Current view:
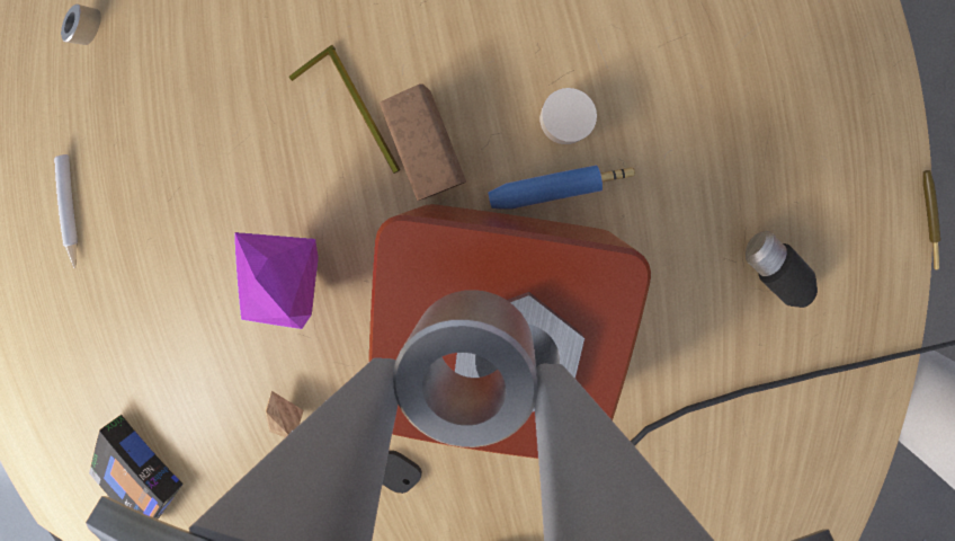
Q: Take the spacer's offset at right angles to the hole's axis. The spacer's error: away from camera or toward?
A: Toward the camera.

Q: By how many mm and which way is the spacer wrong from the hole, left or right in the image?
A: 11 mm left

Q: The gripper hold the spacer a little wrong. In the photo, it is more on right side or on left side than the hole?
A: Left side

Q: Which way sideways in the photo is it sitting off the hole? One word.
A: left
